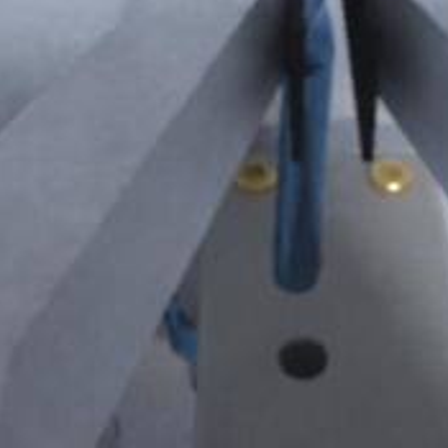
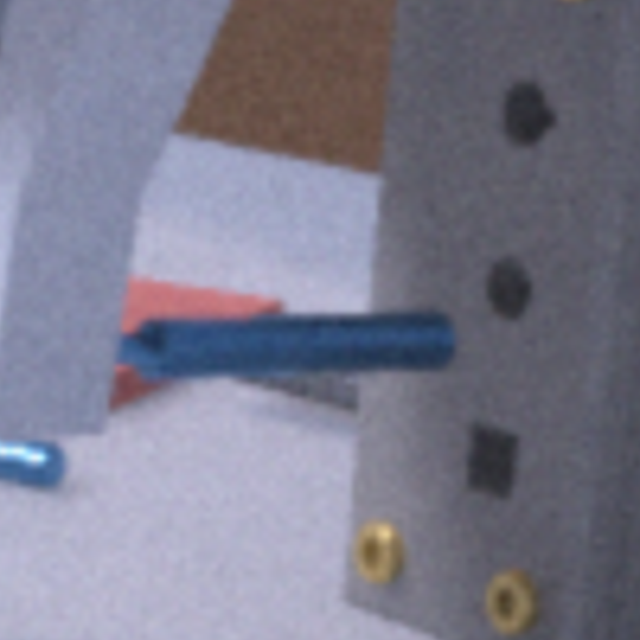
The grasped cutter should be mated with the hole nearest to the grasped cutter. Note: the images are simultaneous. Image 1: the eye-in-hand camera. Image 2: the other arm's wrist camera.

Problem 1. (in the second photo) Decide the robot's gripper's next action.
Tilt the grasped cutter's back end 2° down in the image, pivoting on its leading end. Move the grasped cutter 3.3 mm up in the image. Then slide it straight in.
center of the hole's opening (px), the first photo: (302, 357)
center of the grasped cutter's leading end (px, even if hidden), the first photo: (295, 277)
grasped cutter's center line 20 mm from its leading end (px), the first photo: (304, 113)
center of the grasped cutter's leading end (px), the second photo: (440, 340)
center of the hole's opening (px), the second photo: (508, 289)
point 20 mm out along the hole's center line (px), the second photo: (295, 304)
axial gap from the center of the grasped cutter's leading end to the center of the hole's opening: 6.8 mm
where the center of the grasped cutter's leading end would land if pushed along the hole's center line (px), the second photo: (510, 334)
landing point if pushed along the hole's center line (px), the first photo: (294, 327)
